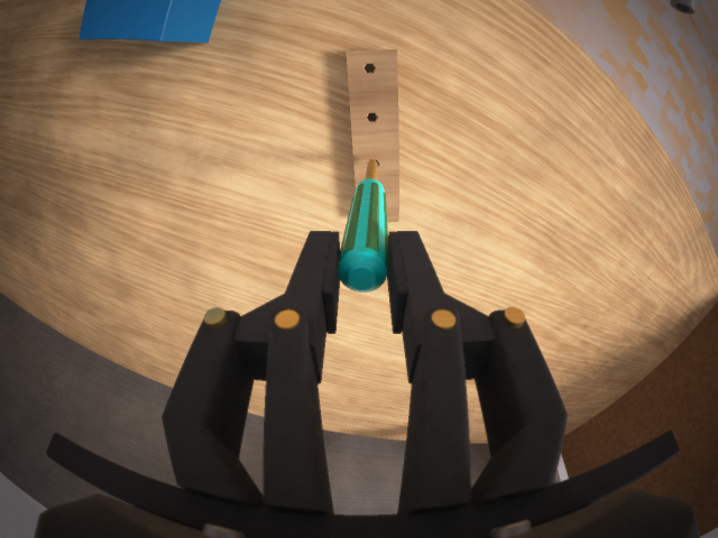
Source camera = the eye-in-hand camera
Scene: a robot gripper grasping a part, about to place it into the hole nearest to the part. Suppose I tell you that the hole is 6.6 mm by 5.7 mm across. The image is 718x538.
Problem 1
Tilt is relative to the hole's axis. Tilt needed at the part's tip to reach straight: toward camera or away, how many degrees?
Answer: Toward, 5°
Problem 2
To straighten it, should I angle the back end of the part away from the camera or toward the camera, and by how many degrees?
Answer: Away from the camera, 5 degrees
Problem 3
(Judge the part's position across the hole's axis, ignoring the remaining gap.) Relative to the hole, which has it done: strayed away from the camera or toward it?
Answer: toward
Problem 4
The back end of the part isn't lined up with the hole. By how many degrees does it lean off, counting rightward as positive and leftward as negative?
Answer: -3°
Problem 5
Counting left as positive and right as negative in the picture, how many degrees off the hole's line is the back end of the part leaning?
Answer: 3°
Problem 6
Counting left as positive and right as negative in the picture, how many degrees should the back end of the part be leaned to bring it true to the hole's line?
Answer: -3°
